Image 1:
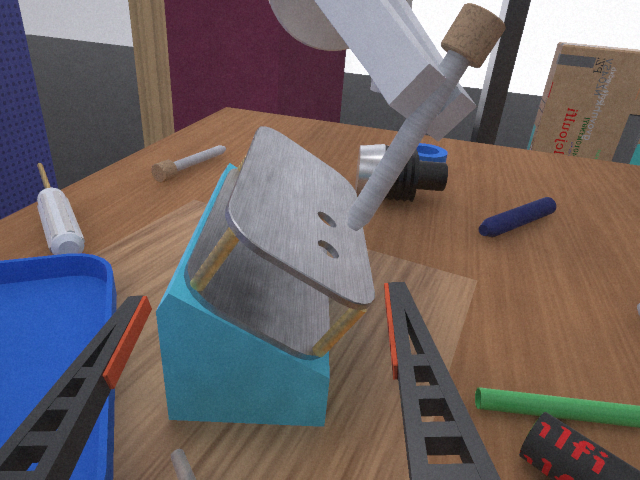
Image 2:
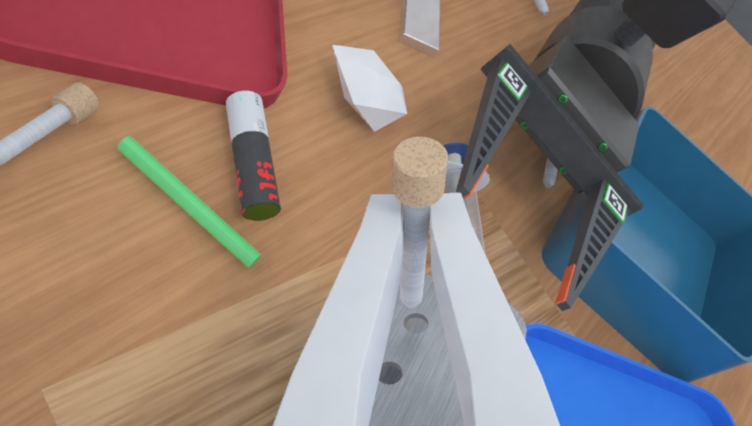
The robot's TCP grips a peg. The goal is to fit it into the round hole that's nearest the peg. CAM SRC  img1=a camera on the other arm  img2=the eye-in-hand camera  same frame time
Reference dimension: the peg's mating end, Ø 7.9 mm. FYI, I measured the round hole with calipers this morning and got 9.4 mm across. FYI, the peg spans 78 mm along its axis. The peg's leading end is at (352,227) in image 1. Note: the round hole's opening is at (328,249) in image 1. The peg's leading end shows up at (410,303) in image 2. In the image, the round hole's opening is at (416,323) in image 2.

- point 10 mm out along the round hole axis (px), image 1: (345,229)
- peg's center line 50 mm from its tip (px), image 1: (433,98)
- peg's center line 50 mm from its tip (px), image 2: (416,219)
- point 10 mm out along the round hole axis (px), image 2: (416,306)
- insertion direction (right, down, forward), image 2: [0.04, 0.74, 0.67]
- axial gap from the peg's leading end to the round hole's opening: 11.6 mm
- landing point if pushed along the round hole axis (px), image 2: (410,322)
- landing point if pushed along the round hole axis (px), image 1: (332,250)

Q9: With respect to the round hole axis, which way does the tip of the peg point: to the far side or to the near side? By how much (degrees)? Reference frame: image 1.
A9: near side, 6°

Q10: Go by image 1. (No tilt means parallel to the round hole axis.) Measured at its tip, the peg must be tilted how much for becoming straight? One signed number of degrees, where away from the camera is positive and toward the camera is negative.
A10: +6°

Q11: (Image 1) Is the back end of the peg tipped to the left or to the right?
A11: left

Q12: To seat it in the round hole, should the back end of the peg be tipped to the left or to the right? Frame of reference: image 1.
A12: right

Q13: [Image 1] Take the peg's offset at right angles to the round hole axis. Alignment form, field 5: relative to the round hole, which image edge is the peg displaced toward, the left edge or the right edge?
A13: Right edge
